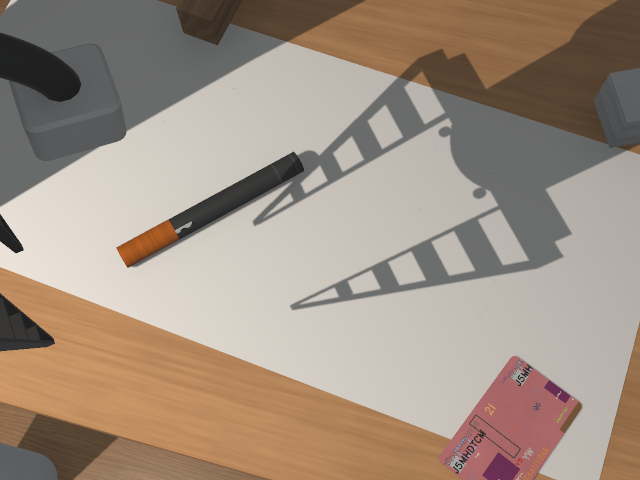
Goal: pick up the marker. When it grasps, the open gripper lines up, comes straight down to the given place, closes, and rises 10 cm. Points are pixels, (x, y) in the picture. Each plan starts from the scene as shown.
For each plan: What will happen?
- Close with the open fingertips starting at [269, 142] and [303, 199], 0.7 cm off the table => It's held firmly, and lifts cleanly.
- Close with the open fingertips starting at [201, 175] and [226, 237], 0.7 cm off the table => It's held firmly, and lifts cleanly.
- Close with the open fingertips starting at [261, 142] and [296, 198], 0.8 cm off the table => It's held firmly, and lifts cleanly.
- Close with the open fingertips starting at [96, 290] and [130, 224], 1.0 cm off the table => A finger catches its edge, and pushes it aside.
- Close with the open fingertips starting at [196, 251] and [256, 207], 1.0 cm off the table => The fingers miss it, and close on air.
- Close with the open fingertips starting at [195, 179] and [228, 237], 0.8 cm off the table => It's held firmly, and lifts cleanly.
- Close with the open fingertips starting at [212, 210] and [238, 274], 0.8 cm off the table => A finger hits the marker on the way in.
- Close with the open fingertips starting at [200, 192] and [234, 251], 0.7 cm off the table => It's held firmly, and lifts cleanly.
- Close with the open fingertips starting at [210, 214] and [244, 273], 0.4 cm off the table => A finger hits the marker on the way in.
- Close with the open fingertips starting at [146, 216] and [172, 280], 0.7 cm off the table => It's held firmly, and lifts cleanly.
